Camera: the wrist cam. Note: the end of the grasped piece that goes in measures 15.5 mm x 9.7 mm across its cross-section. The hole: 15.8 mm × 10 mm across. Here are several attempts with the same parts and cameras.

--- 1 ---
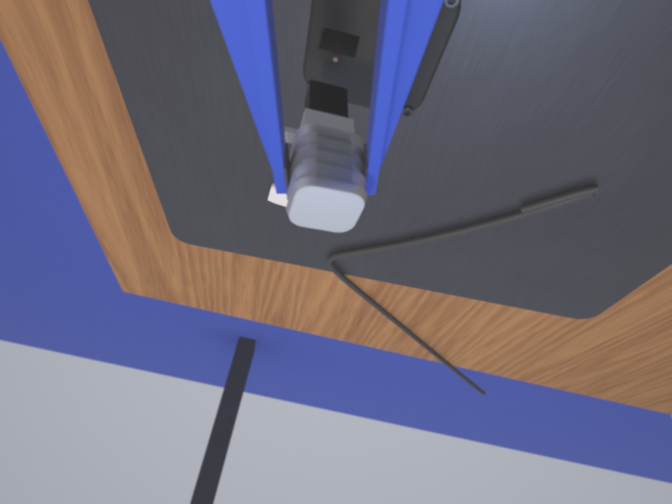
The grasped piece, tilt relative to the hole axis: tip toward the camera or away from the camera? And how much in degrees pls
Away, 5°
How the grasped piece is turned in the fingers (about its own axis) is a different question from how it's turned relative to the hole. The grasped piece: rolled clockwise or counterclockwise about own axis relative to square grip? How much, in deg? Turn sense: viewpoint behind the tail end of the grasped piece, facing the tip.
Clockwise, 15°
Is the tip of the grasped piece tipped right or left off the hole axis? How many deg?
Left, 9°
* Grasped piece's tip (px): [325, 93]
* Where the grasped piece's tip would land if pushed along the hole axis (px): [332, 67]
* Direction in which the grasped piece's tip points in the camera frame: [-0.02, -0.81, 0.59]

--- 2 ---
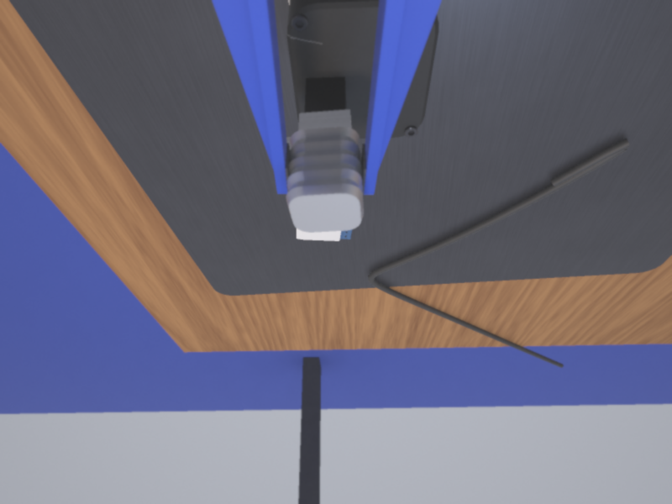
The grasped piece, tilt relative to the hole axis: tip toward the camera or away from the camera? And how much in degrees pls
0°
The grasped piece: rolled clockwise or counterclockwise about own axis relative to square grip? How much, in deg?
Counterclockwise, 6°
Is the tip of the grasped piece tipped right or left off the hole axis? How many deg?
0°
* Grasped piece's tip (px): [326, 87]
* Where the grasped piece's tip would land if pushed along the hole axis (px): [326, 87]
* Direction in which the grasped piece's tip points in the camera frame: [-0.01, -0.84, 0.54]

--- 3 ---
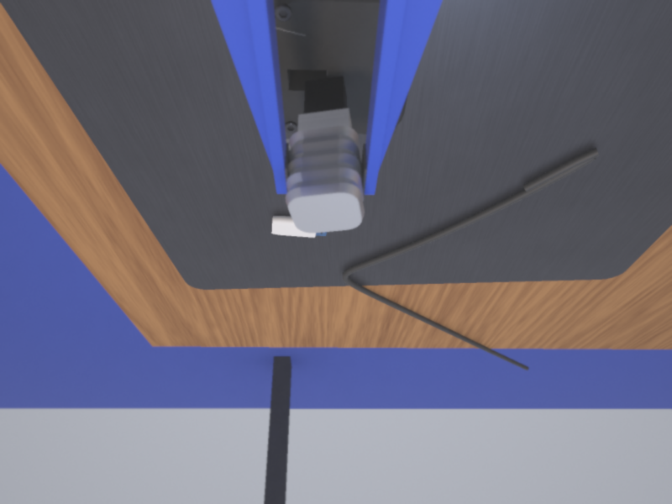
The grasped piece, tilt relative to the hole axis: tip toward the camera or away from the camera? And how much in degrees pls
0°
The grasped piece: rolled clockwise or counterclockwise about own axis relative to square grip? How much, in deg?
Counterclockwise, 10°
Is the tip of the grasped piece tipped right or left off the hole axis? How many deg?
0°
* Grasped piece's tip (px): [326, 87]
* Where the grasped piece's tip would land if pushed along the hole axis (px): [326, 83]
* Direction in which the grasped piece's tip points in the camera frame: [-0.01, -0.84, 0.54]

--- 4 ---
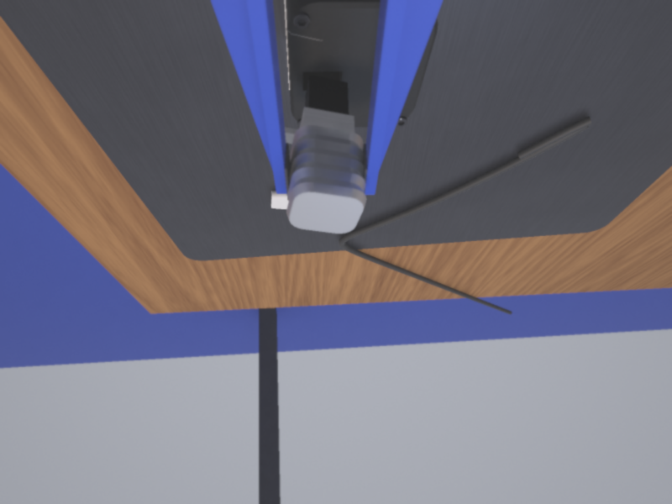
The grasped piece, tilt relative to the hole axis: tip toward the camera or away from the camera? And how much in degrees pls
Away, 7°
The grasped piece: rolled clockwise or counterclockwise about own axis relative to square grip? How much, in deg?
Clockwise, 12°
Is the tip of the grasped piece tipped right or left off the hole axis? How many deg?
Right, 3°
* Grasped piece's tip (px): [326, 87]
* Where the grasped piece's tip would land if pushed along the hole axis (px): [325, 82]
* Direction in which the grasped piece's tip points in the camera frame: [-0.01, -0.84, 0.54]

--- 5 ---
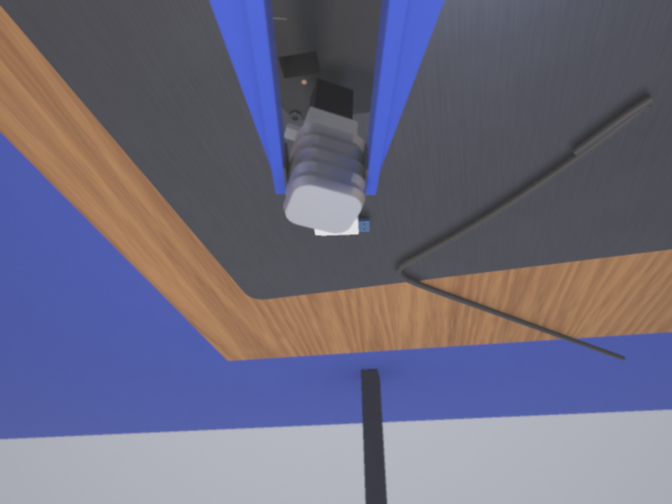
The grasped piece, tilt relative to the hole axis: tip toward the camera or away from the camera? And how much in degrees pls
Away, 2°
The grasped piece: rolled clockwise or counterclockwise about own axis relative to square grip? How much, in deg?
Clockwise, 18°
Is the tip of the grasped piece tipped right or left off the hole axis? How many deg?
Right, 3°
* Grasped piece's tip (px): [331, 93]
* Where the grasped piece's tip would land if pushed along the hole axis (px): [331, 81]
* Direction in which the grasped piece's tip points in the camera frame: [0.04, -0.81, 0.59]

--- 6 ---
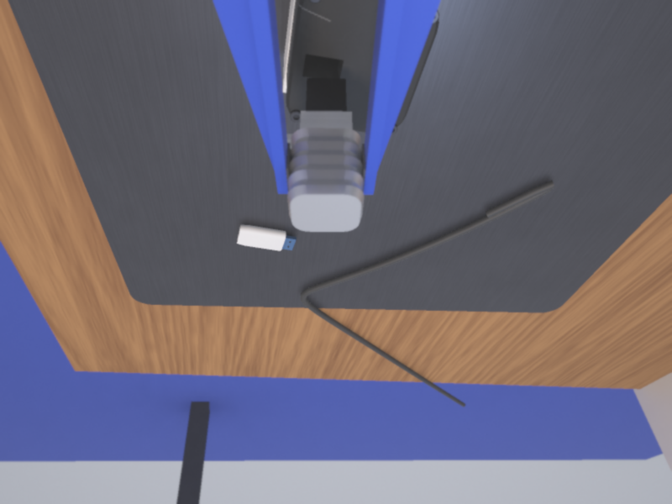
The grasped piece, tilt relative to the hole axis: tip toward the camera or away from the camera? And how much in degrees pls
Toward, 5°
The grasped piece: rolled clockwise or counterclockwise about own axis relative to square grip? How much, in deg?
0°
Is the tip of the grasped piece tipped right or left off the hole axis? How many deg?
Right, 3°
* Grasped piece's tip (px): [326, 87]
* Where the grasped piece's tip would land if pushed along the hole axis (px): [325, 74]
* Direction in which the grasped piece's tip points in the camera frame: [-0.01, -0.84, 0.54]

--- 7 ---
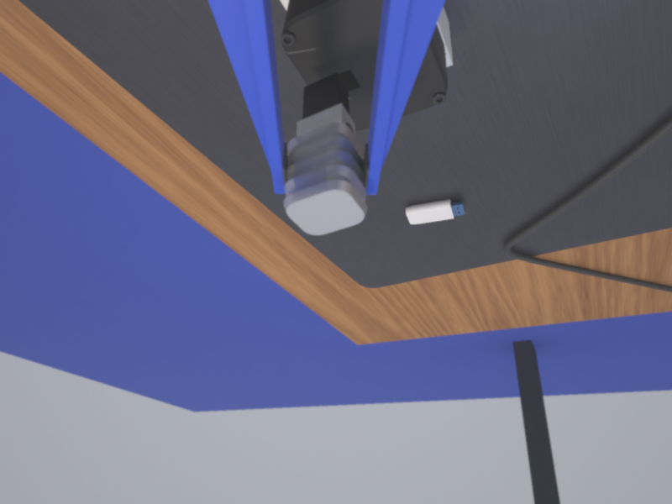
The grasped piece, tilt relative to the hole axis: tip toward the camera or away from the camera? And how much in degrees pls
Away, 2°
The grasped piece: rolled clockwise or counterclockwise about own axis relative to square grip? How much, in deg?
Counterclockwise, 29°
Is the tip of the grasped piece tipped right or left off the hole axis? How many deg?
Left, 4°
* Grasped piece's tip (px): [326, 87]
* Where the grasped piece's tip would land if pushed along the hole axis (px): [328, 69]
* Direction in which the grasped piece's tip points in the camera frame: [-0.01, -0.84, 0.54]
